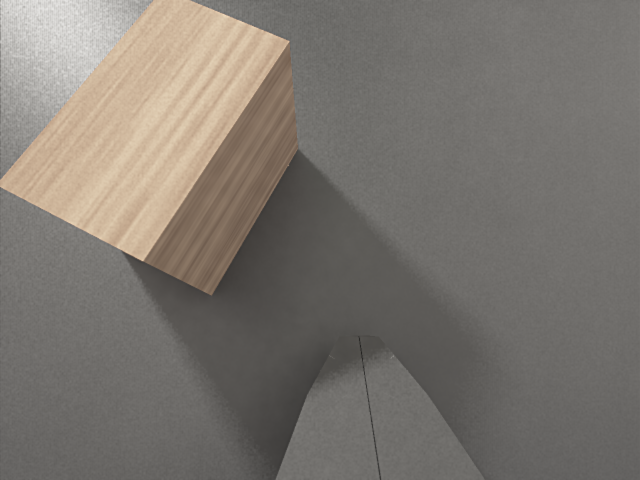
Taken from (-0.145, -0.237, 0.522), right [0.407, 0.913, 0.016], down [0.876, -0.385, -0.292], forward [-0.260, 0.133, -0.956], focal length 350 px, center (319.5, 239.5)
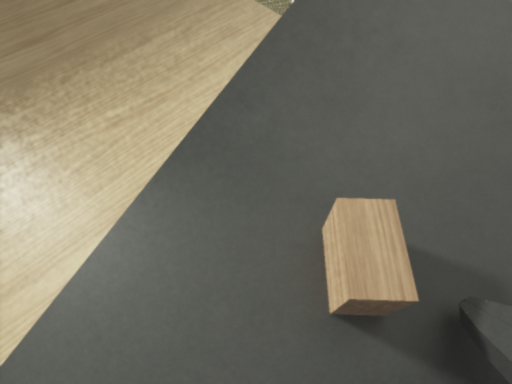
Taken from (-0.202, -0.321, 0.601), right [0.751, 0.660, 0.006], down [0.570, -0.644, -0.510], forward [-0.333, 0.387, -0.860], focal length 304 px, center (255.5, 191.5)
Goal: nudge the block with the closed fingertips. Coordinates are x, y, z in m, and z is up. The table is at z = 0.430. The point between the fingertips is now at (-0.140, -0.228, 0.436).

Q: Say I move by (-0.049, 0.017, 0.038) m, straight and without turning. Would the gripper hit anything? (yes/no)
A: no
